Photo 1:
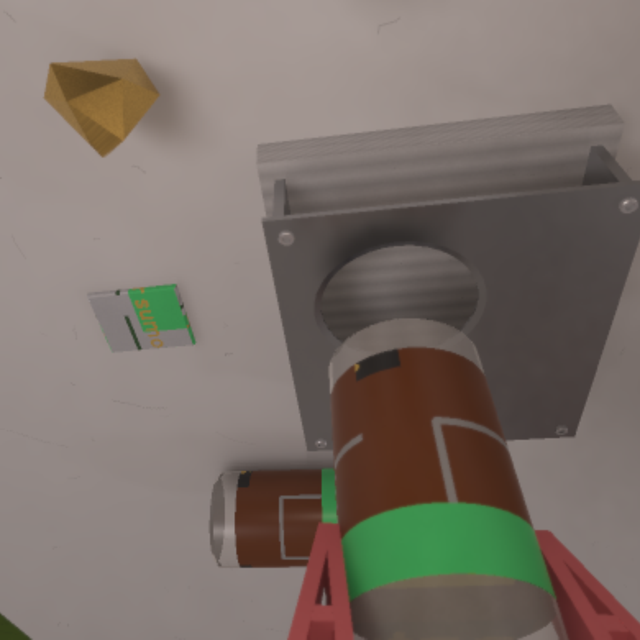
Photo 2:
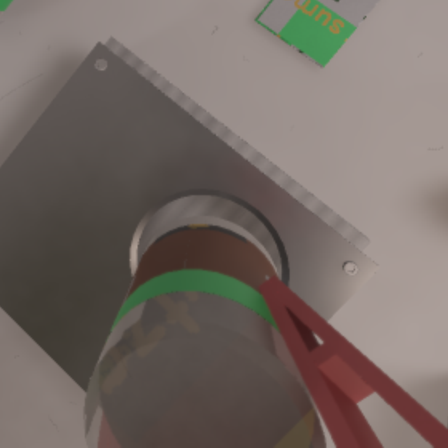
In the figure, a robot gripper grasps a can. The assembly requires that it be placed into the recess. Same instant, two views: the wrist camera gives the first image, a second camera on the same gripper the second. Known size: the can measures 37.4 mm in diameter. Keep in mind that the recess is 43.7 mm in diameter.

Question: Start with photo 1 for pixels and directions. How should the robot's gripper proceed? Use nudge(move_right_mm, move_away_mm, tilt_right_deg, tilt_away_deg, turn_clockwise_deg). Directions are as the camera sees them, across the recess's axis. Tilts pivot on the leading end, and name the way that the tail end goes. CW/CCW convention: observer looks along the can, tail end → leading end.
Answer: nudge(1.9, -0.6, 0, 0, 0)
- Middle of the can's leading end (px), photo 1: [401, 363]
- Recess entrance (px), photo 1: [398, 307]
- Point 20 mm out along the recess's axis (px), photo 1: [409, 364]
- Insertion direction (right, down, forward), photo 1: [0.02, -0.63, 0.77]
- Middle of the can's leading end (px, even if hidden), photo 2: [207, 281]
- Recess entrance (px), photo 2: [206, 265]
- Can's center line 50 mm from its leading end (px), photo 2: [201, 375]
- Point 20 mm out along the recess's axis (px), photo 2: [205, 290]
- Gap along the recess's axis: 18.8 mm
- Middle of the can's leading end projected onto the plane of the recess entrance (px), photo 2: [208, 259]
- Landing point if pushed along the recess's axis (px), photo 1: [392, 310]
